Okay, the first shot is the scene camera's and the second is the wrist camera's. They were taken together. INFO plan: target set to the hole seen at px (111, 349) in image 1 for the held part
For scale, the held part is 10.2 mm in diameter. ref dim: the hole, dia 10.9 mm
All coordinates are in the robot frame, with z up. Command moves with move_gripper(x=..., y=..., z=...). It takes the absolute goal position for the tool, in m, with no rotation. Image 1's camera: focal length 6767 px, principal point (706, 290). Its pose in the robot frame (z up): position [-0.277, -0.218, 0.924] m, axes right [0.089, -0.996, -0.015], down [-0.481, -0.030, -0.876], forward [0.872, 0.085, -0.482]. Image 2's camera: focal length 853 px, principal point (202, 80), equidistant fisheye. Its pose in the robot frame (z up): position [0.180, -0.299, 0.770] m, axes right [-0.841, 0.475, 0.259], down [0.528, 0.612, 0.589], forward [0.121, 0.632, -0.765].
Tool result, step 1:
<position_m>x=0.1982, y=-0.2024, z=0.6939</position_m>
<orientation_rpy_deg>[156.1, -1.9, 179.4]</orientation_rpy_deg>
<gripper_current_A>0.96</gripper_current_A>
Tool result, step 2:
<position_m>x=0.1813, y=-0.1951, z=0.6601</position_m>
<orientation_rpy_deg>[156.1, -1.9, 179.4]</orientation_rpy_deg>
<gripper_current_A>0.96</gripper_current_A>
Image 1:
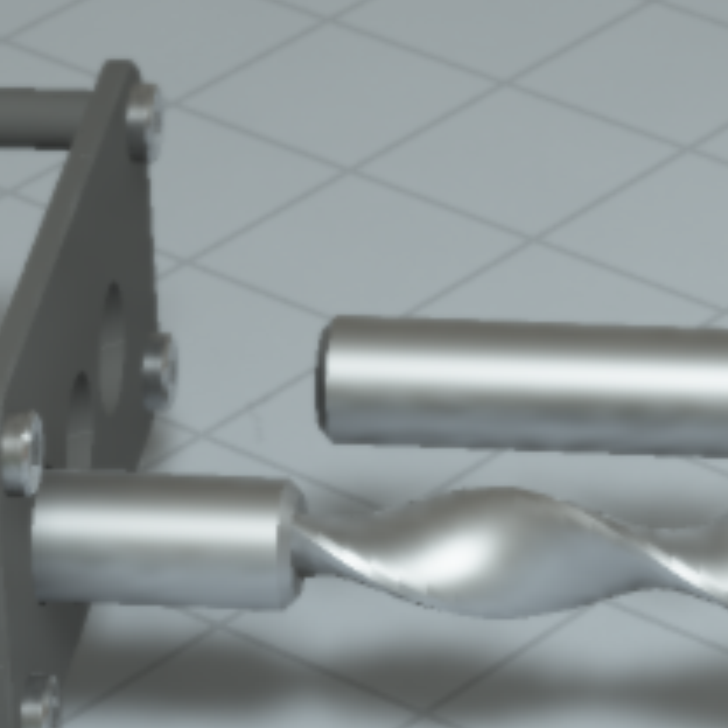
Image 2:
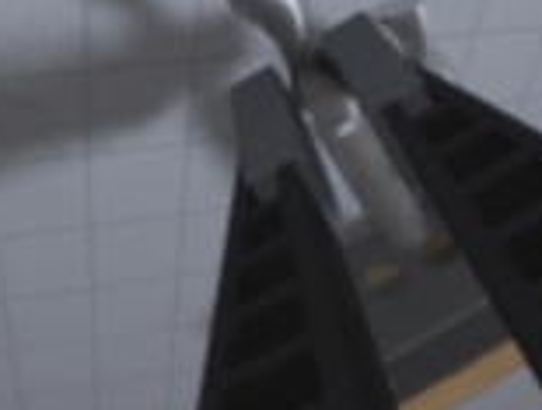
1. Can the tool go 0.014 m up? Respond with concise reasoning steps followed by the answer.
Now at x=0.1813, y=-0.1951, z=0.6601
Move by x=0.0000, y=0.0000, z=0.0140
x: 0.1813 + 0.0000 = 0.1813
y: -0.1951 + 0.0000 = -0.1951
z: 0.6601 + 0.0140 = 0.6741
Answer: move_gripper(x=0.1813, y=-0.1951, z=0.6741)
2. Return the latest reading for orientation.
[156.1, -1.9, 179.4]
